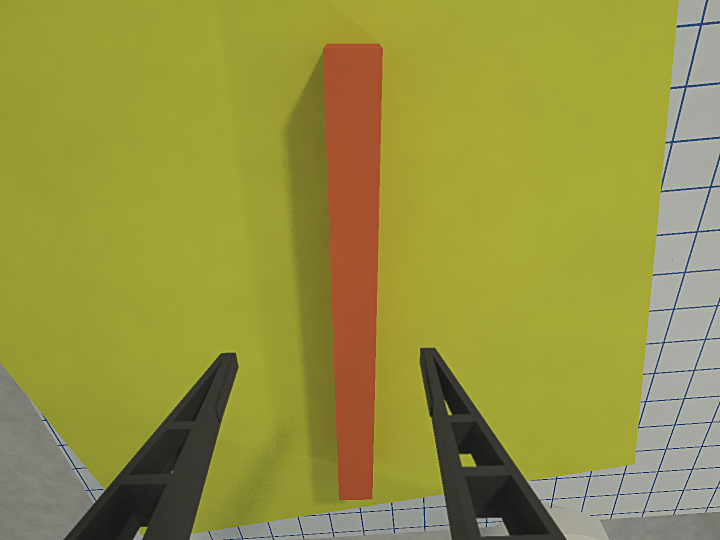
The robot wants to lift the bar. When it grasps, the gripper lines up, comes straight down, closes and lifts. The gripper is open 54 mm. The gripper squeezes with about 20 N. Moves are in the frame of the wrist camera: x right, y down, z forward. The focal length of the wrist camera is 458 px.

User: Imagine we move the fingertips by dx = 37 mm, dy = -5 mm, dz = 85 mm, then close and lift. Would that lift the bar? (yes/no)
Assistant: no
